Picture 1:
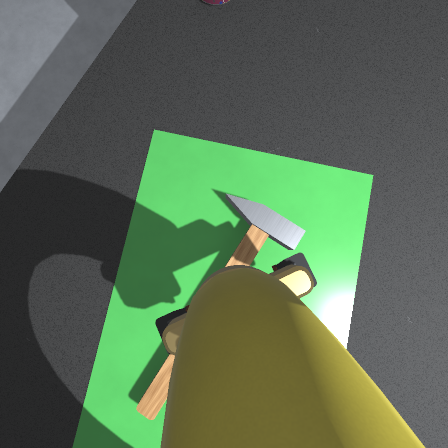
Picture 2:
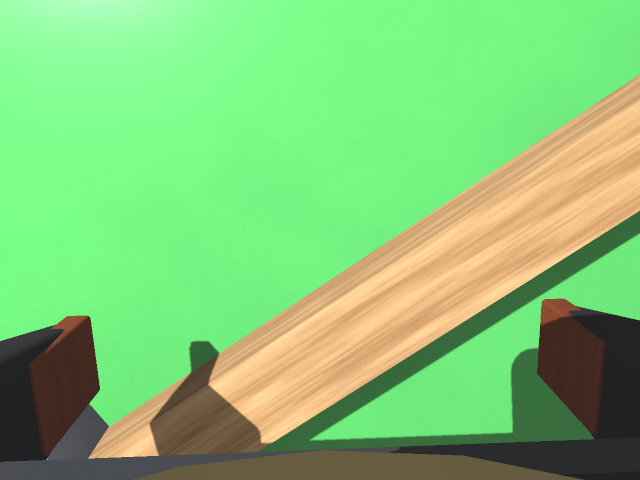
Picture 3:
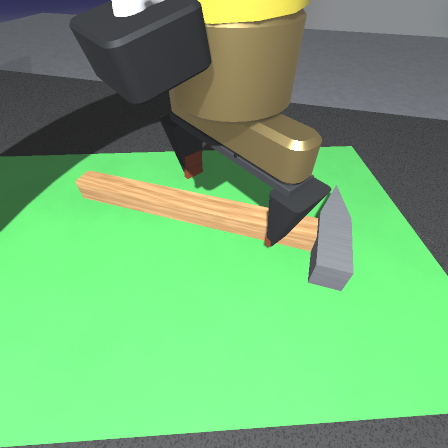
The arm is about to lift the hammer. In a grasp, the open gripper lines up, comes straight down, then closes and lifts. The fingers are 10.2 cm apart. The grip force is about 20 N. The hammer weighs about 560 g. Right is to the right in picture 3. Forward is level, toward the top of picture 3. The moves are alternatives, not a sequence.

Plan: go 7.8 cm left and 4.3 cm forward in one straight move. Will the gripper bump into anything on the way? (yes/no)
no

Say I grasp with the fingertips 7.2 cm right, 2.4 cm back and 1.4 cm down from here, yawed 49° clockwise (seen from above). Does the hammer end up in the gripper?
No

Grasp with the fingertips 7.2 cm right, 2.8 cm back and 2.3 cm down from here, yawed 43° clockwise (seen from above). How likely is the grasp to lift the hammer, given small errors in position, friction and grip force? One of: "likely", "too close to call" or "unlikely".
likely

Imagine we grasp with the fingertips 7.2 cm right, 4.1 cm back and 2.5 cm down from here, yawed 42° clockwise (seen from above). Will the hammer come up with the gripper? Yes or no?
Yes

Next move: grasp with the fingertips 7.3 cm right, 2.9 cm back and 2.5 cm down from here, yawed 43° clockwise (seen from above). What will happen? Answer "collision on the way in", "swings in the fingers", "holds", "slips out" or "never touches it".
holds
